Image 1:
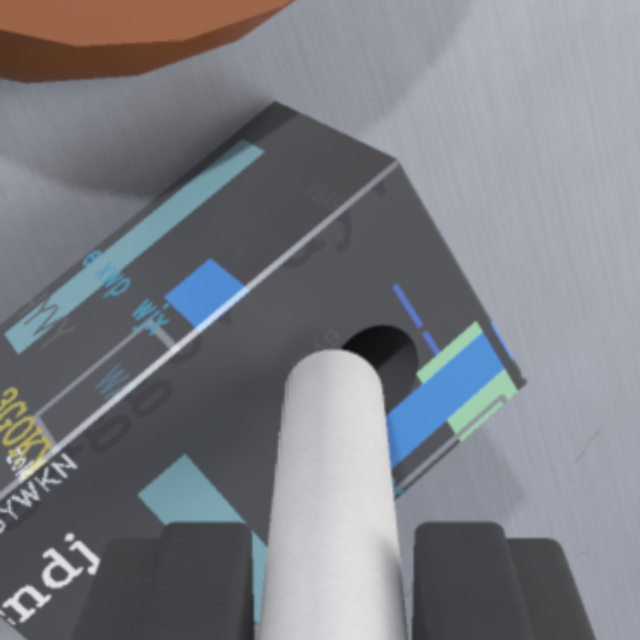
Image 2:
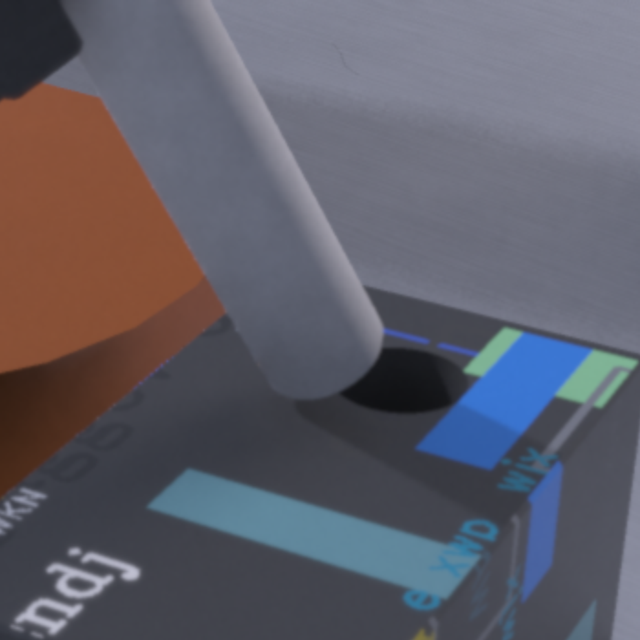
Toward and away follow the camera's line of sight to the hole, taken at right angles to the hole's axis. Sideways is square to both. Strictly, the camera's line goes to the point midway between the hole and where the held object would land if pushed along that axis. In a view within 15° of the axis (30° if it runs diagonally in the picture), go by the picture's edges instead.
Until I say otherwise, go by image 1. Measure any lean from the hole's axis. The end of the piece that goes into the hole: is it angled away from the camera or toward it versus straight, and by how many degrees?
Away from the camera, 23°
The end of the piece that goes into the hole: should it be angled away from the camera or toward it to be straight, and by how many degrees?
Toward the camera, 23°
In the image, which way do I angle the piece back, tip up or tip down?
Tip down
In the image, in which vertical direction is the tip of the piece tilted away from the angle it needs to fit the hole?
Up
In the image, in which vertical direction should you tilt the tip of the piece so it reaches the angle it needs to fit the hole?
Down
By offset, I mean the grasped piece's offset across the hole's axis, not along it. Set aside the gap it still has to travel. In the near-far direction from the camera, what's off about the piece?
It's too near the camera.
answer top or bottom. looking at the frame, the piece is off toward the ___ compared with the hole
bottom
